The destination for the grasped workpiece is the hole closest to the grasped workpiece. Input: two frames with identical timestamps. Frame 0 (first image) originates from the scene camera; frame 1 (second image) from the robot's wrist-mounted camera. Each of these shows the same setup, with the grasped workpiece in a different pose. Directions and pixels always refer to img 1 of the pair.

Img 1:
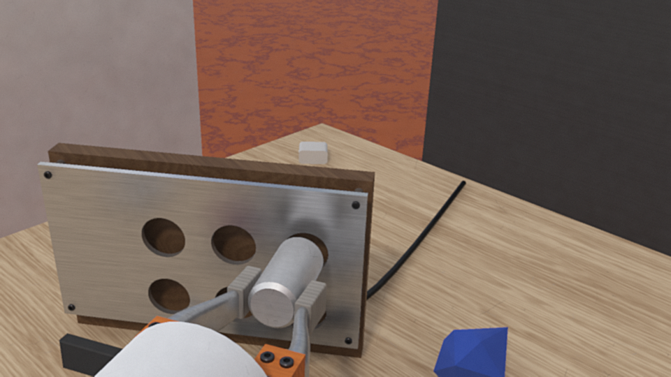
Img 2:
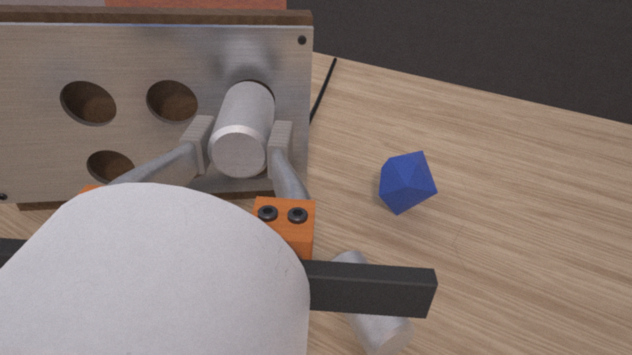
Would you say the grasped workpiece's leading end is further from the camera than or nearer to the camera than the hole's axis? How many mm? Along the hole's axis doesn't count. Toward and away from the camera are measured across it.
nearer, 3.5 mm

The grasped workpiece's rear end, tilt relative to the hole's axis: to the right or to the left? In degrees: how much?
left, 6°

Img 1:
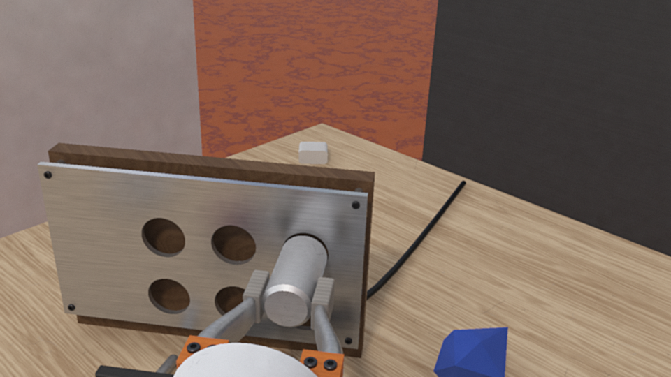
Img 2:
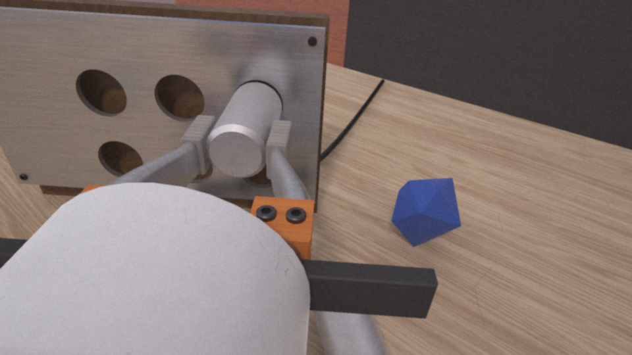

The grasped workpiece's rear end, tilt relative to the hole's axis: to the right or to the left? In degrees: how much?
0°

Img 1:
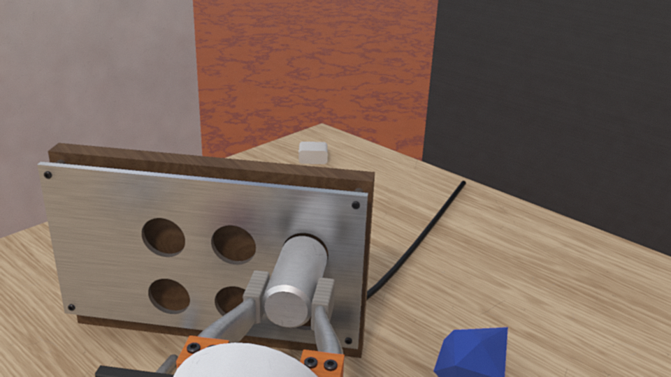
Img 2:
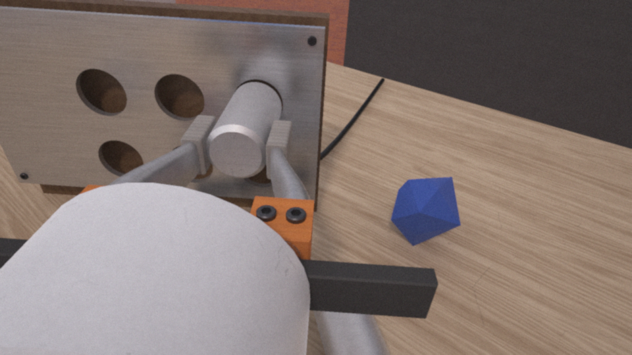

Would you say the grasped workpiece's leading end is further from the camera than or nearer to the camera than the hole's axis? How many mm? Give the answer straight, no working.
0.0 mm

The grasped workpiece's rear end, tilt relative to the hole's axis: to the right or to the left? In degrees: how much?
0°

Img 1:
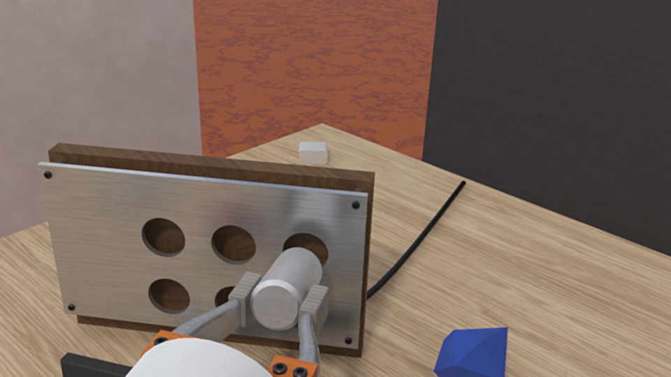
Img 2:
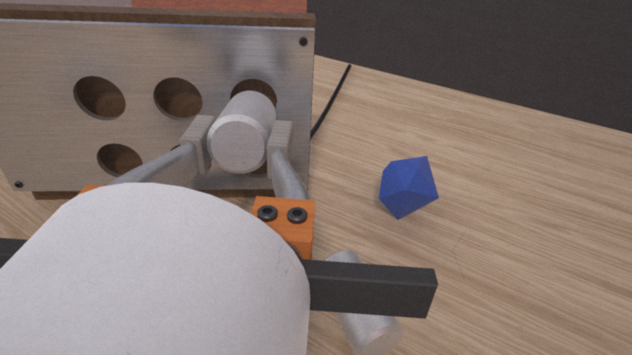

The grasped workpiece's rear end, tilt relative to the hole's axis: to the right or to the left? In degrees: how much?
left, 6°

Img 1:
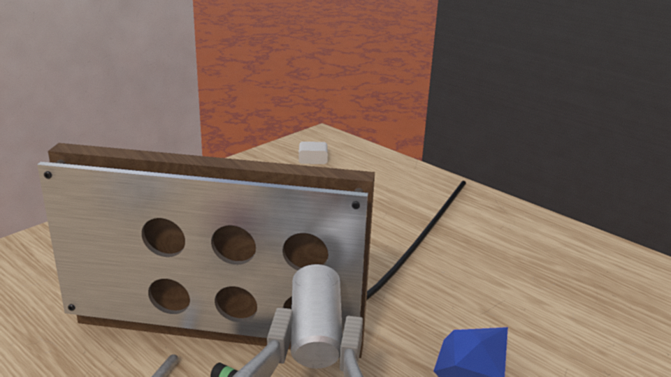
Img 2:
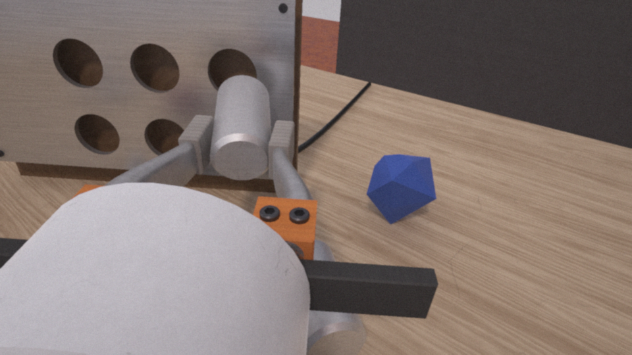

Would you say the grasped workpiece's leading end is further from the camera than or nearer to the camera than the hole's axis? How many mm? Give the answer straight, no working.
further, 4.9 mm

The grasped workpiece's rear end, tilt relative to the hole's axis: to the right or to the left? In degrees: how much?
right, 13°

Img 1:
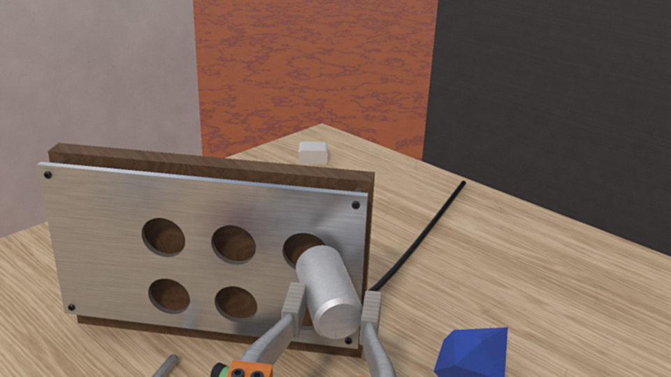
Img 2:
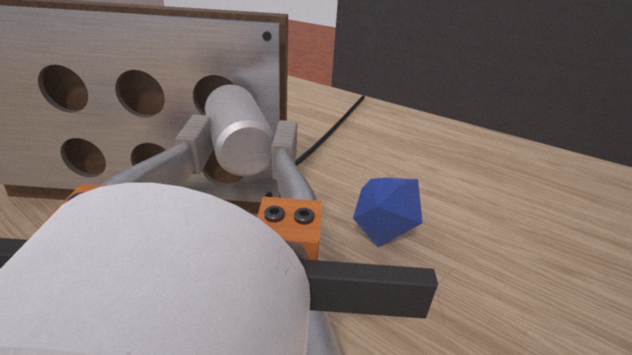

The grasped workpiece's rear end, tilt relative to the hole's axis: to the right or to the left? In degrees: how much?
right, 21°
